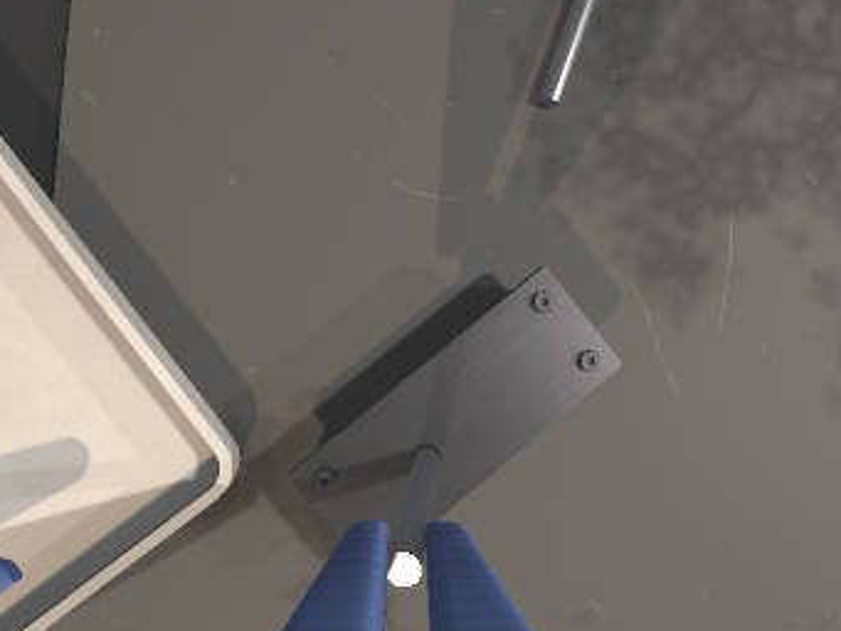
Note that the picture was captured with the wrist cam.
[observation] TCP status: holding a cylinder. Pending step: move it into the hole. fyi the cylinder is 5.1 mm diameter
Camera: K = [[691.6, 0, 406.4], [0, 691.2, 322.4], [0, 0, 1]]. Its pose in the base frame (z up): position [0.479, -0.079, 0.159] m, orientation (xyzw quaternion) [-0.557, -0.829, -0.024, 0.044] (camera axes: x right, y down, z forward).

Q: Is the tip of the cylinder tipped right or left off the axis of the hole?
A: right

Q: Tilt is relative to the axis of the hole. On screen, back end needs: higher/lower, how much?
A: Higher, 9°

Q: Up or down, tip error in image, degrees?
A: Up 9°

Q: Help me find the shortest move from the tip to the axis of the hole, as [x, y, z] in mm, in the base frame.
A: [0.1, -0.1, 0.0]

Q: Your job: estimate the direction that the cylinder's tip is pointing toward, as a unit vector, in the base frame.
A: [-0.22, 0.13, -0.97]

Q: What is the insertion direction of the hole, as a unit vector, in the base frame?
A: [0.00, 0.00, -1.00]
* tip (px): x=427, y=461
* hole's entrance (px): x=425, y=459
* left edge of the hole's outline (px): x=409, y=459
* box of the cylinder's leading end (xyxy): [415, 448, 440, 473]
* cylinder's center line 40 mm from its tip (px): x=406, y=555
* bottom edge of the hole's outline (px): x=425, y=475
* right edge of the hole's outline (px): x=441, y=458
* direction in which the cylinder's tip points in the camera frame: [0.11, -0.15, 0.98]

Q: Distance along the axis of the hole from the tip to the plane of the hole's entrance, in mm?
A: Can't tell exactly when looking along the axis: roughly 0 to 5 mm. A look from the side would settle it.
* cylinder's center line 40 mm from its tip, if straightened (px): x=462, y=512
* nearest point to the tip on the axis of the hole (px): x=426, y=461
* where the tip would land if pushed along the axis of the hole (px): x=425, y=458
